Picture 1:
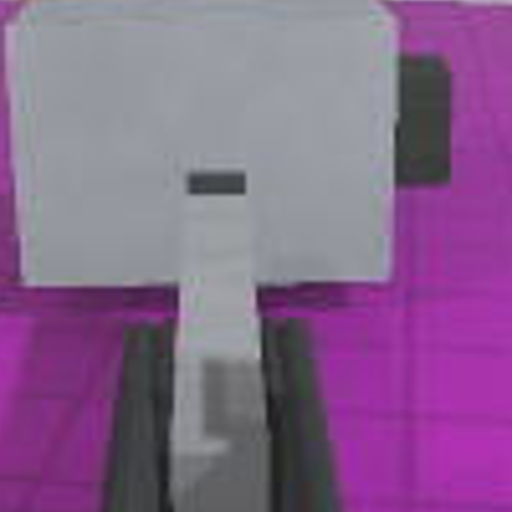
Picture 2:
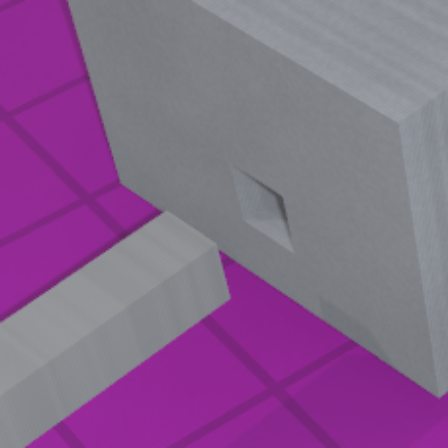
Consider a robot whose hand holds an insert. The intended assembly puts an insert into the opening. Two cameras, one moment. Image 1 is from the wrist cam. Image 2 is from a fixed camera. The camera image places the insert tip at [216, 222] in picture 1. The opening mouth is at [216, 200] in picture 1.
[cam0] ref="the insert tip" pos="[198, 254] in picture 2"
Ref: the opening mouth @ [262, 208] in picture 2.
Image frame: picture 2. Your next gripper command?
It's lined up and straight, so guide it straight in.
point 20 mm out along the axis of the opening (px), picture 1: [216, 237]
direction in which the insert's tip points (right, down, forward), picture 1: [0.00, -0.42, 0.91]
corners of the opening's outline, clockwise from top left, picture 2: [229, 162], [282, 196], [294, 254], [243, 220]
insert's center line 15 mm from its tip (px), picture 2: [110, 316]
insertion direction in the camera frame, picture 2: [0.66, -0.57, 0.50]
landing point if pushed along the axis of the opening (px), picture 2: [262, 209]
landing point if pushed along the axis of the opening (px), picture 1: [216, 201]
